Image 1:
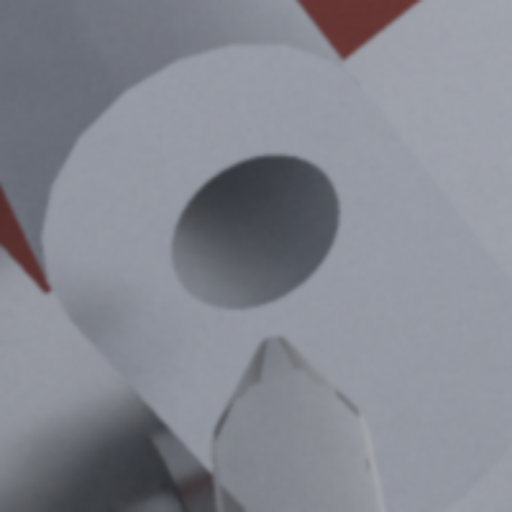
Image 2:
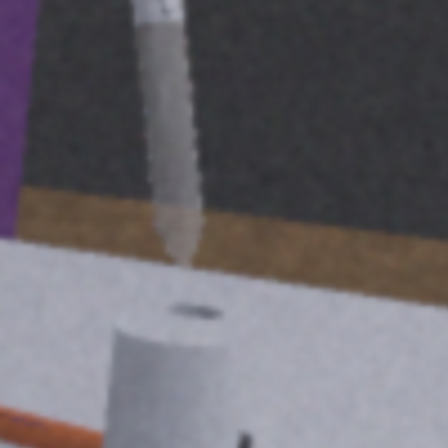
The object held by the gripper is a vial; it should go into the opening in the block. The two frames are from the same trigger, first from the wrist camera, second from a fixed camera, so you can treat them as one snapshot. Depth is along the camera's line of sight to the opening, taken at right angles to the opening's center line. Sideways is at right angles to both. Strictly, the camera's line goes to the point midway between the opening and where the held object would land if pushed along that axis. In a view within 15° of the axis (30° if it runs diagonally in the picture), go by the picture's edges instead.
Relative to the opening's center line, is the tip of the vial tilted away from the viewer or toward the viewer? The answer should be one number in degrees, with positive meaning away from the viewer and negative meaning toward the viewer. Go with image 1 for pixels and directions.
9
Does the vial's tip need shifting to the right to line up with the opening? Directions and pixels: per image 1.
Yes
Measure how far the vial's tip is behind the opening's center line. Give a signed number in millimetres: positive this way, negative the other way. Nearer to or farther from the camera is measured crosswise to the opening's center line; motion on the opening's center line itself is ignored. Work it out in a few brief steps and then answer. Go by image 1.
Image 1: tip at [275, 351], opening at [256, 232]
Image 2: tip at [183, 267], opening at [194, 311]
Let g be the gap along the axis, d the offset away from image 1's camera, and s the offset to the right in image 1
s ≈ -2.8 mm
In image 1 it looks 6.3 mm out along the axis: 0.67 g + 0.74 d + 0.01 s = 6.3
In image 2 it looks 8.2 mm out along the axis: 0.98 g - 0.21 d - 0.05 s = 8.2
Solving: g = 8.4 mm, d = 0.9 mm
=> 0.9
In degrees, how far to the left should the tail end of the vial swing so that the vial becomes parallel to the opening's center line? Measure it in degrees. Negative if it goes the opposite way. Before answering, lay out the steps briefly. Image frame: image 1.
Tip at [275, 351]
10 mm back along its center line: [294, 469]
If it were straight, that would be at [343, 465]
The difference has a component of 44.0 px to the left
At about 18.01 px/mm, that's 44.0 / 18.01 = 2.4 mm
Its tail end leans asin(2.4 / 10) = 14° that way, so its tip points to the right
=> -14
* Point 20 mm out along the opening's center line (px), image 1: [391, 447]
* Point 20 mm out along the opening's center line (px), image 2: [205, 209]
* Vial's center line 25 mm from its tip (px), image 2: [170, 137]
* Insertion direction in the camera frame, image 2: [-0.12, 0.97, 0.21]
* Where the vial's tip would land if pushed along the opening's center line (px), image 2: [178, 309]
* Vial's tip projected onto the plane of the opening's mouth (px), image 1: [224, 266]
